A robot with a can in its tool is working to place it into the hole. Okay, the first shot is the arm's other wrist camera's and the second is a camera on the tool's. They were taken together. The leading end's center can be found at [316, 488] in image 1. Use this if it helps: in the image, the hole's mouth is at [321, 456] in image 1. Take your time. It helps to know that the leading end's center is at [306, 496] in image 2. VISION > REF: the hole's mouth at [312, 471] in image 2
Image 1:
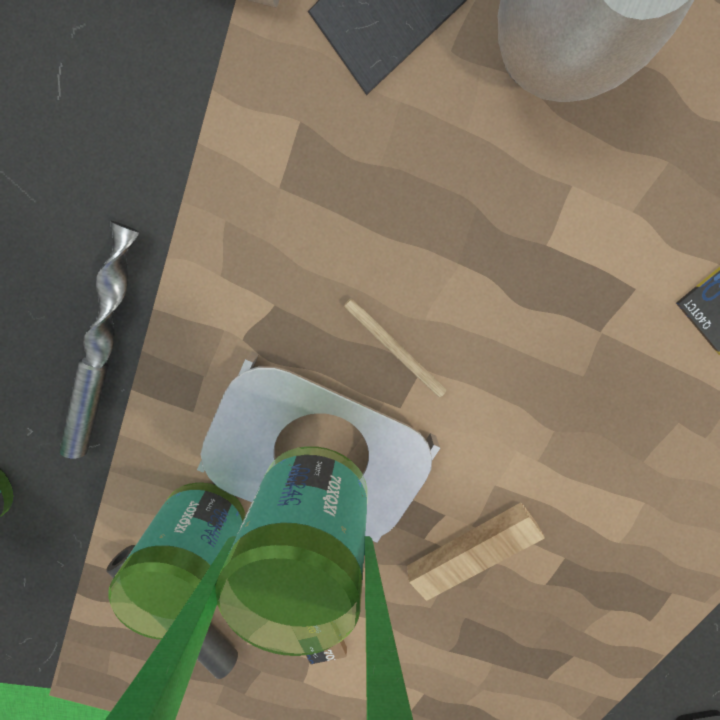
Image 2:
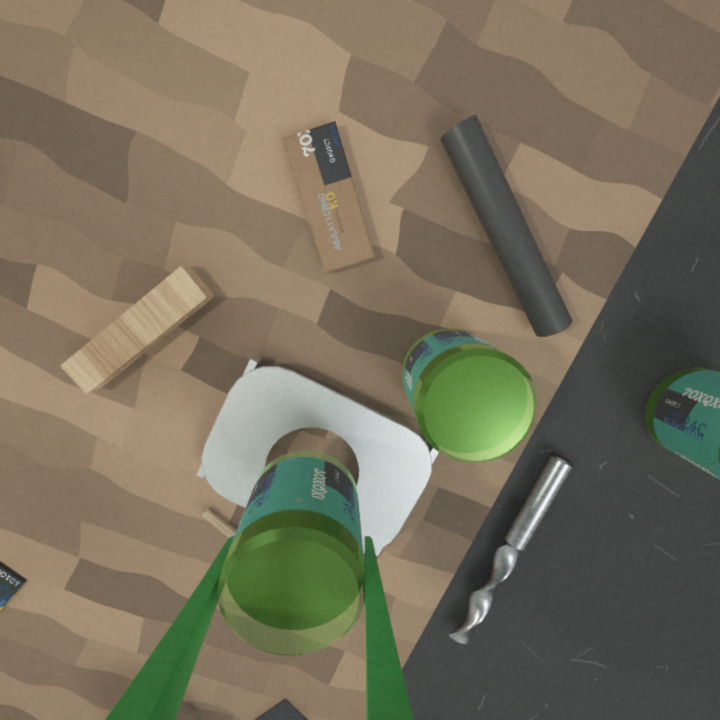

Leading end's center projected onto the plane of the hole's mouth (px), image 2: [312, 470]
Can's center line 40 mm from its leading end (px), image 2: [295, 576]
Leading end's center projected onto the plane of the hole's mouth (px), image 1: [321, 457]
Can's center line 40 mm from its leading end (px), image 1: [292, 583]

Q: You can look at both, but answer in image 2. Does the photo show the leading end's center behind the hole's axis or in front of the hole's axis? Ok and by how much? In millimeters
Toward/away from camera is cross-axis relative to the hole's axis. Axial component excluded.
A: In front, 1 mm
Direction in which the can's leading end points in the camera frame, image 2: [-0.06, -0.20, 0.98]
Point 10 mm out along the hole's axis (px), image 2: [309, 484]
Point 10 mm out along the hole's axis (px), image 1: [318, 470]
